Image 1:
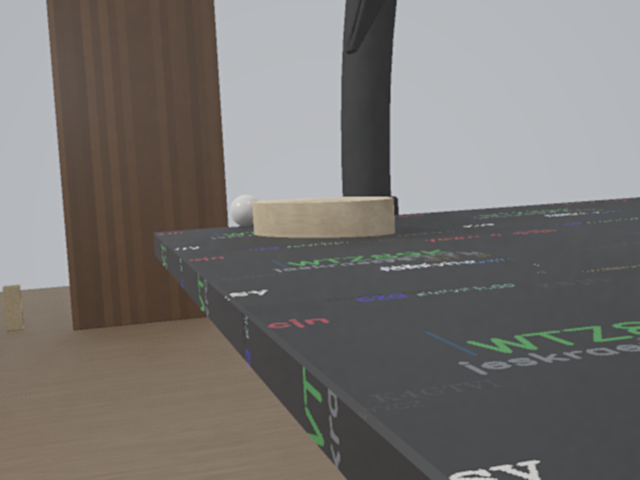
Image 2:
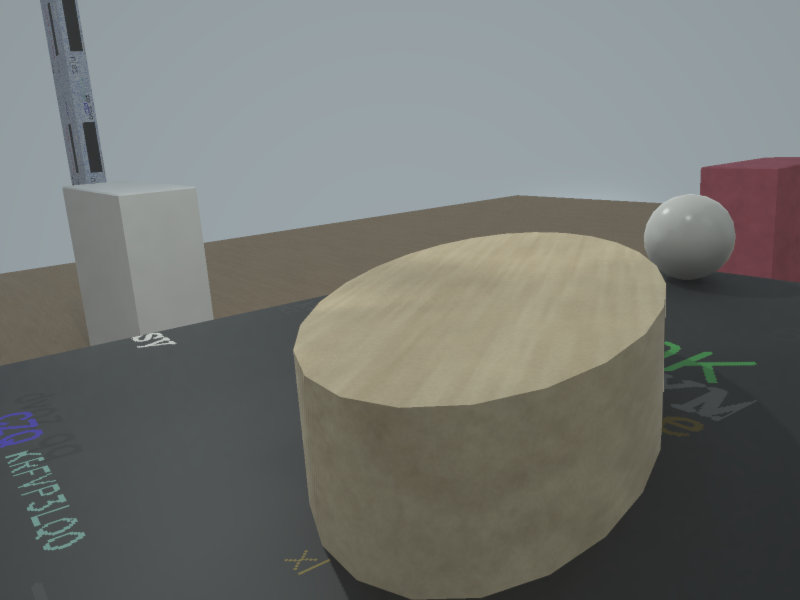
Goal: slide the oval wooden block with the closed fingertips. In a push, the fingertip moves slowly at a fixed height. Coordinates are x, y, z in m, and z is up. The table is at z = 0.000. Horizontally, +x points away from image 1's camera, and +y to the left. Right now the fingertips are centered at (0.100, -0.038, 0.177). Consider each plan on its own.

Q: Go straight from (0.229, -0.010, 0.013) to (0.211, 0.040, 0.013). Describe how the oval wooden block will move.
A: It slides, and turns counterclockwise by about 20° (seen from above).

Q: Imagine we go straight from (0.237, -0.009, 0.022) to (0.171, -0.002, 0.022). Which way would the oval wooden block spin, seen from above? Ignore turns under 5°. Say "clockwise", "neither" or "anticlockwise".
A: neither

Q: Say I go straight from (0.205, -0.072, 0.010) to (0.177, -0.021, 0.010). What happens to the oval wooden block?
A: It slides along with almost no turn.

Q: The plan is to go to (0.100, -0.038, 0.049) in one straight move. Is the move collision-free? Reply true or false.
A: true

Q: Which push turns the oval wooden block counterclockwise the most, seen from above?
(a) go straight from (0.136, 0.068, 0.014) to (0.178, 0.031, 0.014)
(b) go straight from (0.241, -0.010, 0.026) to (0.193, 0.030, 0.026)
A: (b)
